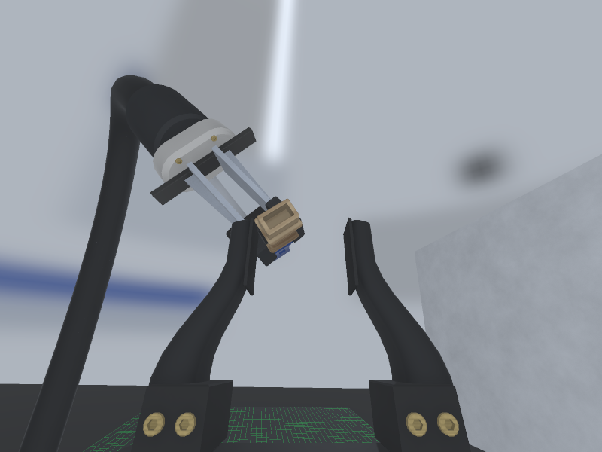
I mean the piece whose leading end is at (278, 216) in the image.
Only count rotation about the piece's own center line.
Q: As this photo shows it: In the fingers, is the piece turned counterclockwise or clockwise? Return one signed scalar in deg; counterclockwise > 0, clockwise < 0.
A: -7
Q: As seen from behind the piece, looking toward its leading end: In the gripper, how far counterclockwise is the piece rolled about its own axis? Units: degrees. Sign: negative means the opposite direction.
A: 7
